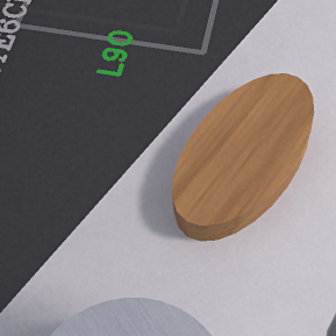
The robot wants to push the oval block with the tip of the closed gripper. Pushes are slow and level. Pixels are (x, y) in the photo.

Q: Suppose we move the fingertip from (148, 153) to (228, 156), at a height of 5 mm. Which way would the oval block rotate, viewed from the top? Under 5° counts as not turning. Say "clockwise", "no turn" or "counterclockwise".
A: no turn
